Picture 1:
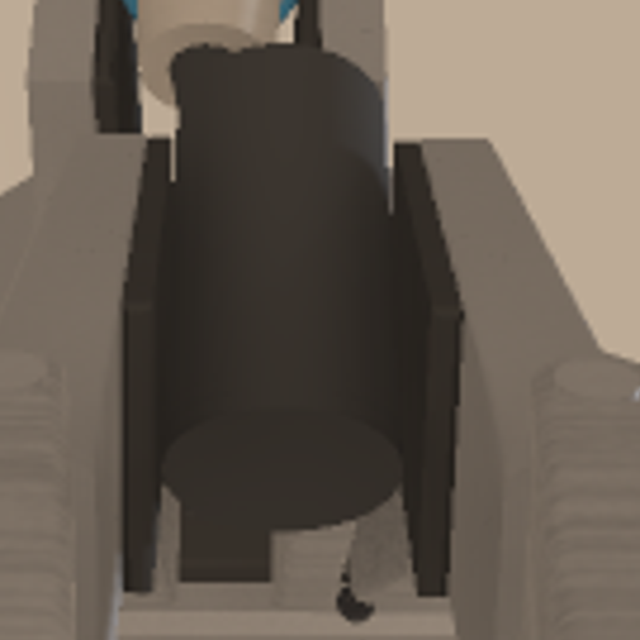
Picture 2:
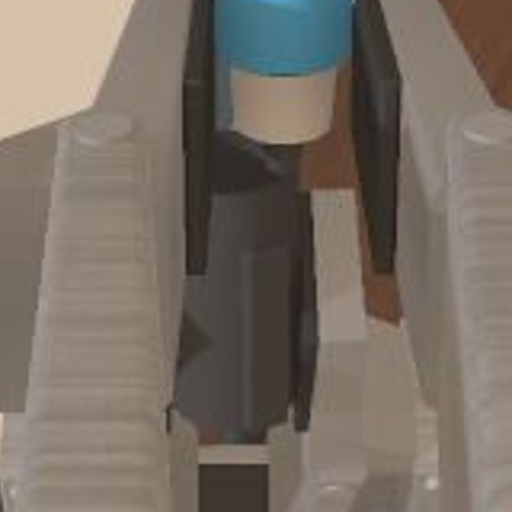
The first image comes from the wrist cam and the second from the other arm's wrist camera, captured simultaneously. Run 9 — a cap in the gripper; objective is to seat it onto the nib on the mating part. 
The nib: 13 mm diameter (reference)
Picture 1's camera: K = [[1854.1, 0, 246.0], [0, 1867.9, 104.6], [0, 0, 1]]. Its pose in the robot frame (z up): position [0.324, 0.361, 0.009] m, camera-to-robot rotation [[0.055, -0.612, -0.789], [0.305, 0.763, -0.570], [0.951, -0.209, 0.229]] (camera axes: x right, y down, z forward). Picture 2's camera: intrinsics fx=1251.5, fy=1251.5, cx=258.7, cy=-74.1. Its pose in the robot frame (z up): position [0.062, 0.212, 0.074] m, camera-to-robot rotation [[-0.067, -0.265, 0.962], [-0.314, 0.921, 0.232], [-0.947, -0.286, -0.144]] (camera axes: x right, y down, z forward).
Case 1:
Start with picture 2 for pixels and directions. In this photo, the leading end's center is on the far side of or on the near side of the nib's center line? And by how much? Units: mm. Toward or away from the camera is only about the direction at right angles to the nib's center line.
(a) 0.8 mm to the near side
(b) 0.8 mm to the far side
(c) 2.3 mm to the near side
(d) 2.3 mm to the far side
d

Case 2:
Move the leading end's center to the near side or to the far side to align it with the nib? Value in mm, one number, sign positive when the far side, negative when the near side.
-2.3

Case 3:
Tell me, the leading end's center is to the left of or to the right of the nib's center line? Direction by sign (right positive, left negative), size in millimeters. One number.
-6.4

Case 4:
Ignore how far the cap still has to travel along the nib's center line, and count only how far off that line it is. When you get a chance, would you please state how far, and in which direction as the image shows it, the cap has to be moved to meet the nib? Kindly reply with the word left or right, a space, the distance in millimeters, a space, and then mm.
right 6.4 mm

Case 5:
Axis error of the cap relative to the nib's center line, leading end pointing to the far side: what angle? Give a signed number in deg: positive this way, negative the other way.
0

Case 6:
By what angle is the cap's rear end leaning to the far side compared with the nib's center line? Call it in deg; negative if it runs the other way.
0
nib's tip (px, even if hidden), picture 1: [204, 125]
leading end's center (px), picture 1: [280, 112]
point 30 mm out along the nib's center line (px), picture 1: [194, 437]
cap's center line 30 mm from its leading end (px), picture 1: [282, 428]
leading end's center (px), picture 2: [230, 161]
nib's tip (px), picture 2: [282, 166]
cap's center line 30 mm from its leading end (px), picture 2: [232, 363]
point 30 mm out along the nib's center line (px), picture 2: [280, 371]
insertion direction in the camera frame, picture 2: [0.00, -0.95, -0.32]
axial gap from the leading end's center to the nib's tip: 0.6 mm
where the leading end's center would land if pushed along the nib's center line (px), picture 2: [230, 156]
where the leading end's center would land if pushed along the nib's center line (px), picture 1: [280, 106]
